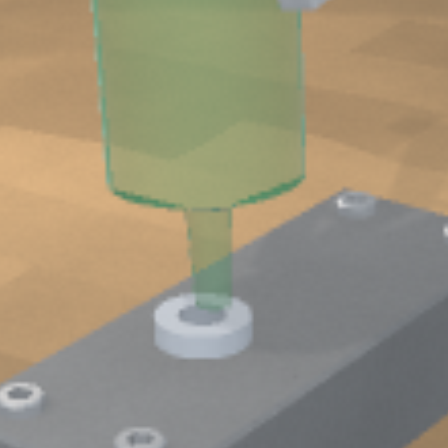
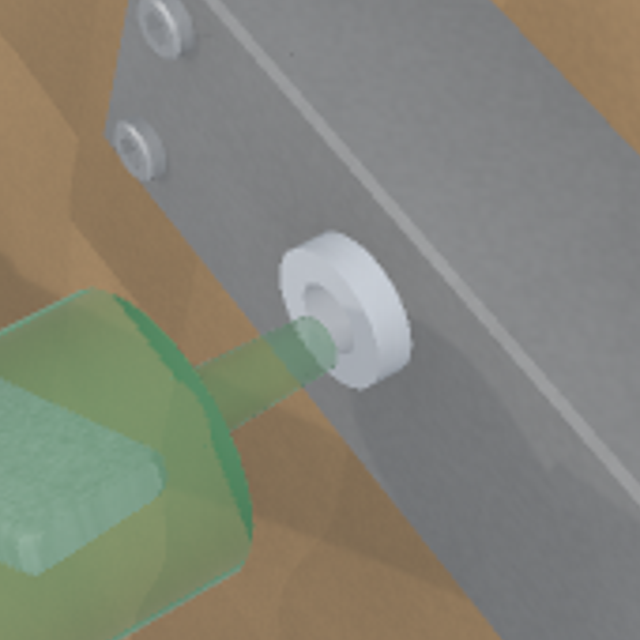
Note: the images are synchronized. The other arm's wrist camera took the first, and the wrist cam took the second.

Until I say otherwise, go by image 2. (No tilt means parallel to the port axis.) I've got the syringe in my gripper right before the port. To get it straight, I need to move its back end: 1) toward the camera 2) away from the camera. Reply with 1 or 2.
2
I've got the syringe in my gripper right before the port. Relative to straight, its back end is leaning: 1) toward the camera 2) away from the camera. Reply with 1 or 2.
1
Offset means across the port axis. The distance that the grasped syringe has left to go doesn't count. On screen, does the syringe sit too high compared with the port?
No
